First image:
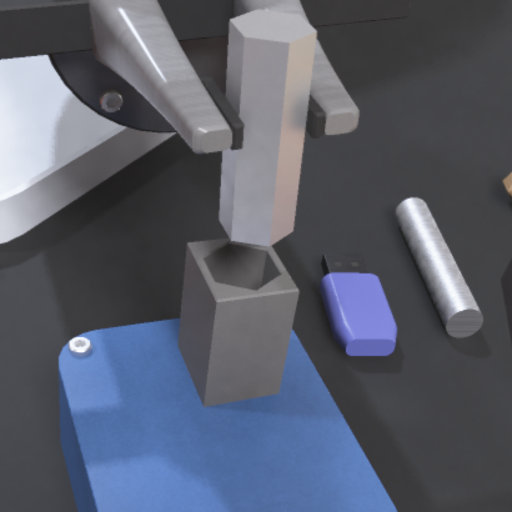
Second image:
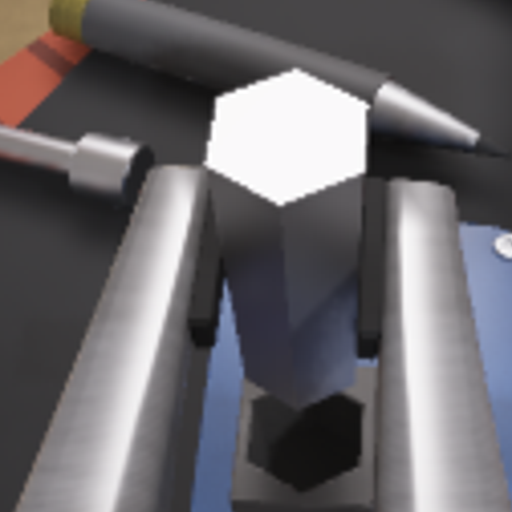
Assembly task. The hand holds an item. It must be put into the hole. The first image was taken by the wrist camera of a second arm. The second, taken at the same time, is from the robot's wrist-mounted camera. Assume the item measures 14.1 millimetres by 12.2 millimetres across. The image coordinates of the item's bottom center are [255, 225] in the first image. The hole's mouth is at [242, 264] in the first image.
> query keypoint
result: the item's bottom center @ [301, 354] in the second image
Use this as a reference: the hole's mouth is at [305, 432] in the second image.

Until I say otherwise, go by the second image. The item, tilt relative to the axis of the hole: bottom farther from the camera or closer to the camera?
Farther
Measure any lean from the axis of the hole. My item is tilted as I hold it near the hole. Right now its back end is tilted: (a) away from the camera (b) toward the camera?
b
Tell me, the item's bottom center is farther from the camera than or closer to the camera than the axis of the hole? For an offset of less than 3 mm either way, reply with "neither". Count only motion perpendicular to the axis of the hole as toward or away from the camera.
Farther
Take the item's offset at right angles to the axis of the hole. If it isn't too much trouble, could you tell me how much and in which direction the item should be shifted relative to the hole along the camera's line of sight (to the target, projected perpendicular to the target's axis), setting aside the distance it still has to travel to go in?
4.0 mm toward the camera
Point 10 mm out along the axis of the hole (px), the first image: [248, 223]
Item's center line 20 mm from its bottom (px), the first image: [264, 129]
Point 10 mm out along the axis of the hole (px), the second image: [298, 396]
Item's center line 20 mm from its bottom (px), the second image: [295, 258]
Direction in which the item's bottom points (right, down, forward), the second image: [-0.05, 0.55, 0.83]
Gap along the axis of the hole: 12.5 mm
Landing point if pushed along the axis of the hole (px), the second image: [309, 401]
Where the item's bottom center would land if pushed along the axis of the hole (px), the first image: [248, 278]
